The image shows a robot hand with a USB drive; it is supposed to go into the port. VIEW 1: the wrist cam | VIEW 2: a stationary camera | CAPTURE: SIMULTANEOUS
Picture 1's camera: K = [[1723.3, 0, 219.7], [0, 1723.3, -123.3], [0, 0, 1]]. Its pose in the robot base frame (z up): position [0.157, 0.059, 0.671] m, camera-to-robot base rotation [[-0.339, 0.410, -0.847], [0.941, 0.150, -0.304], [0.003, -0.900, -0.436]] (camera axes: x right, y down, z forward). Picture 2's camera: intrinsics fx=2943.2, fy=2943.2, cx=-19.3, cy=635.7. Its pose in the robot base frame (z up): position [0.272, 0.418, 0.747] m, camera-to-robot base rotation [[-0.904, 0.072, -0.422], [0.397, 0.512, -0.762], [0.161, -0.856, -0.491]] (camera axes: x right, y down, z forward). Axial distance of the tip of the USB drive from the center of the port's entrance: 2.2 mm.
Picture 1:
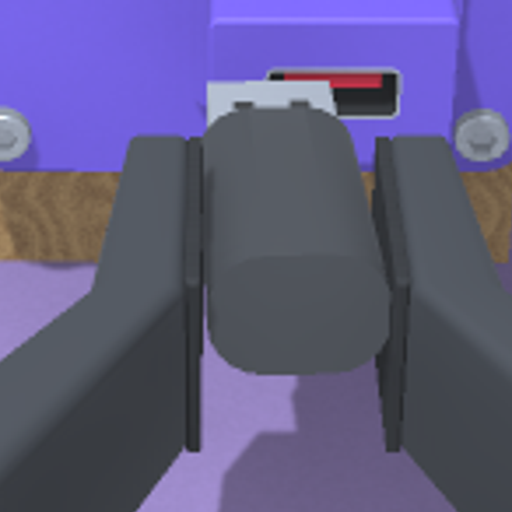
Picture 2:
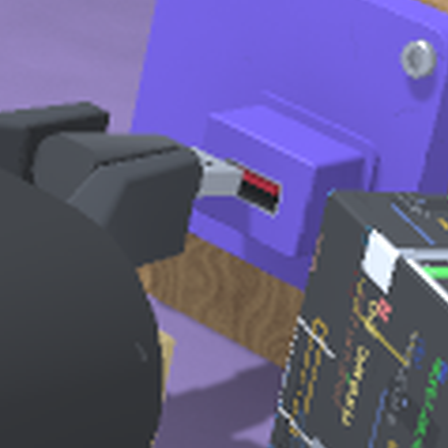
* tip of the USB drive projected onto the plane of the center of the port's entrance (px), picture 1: [267, 89]
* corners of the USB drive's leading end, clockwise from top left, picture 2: [191, 145], [245, 171], [237, 196], [183, 170]
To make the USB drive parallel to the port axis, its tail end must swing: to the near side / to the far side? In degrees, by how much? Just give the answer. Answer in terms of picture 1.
far side, 9°
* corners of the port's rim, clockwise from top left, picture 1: [269, 71], [398, 71], [395, 116], [268, 115]
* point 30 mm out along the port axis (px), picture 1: [354, 291]
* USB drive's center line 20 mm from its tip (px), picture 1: [282, 197]
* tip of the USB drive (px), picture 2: [214, 171]
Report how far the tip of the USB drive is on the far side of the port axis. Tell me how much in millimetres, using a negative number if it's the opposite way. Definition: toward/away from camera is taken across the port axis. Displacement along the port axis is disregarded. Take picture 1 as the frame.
-1.1
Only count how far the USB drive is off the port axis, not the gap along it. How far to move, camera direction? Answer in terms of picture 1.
1.1 mm away from the camera.
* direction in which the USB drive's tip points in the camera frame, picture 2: [0.66, -0.12, 0.74]
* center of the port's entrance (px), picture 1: [332, 93]
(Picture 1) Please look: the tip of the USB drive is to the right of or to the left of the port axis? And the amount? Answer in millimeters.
left, 6.4 mm
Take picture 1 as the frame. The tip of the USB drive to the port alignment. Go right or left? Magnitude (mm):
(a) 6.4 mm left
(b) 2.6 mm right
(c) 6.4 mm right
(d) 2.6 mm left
c
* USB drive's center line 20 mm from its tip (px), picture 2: [140, 171]
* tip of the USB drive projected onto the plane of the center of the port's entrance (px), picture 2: [222, 169]
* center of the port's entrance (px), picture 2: [250, 186]
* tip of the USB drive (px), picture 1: [267, 101]
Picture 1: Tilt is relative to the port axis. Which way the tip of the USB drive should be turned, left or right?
It should be turned to the right.
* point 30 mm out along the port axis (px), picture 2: [128, 212]
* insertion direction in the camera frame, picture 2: [0.72, -0.24, 0.66]
